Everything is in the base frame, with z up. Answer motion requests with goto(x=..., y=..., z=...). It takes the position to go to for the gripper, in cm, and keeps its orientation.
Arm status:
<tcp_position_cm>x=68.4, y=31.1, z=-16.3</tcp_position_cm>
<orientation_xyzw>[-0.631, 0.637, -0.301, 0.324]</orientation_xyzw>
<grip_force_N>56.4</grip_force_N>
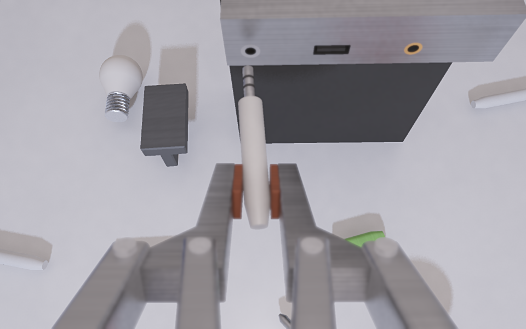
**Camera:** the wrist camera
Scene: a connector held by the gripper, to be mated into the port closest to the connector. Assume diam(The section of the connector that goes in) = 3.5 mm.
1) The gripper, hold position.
goto(x=68.4, y=31.1, z=-16.3)
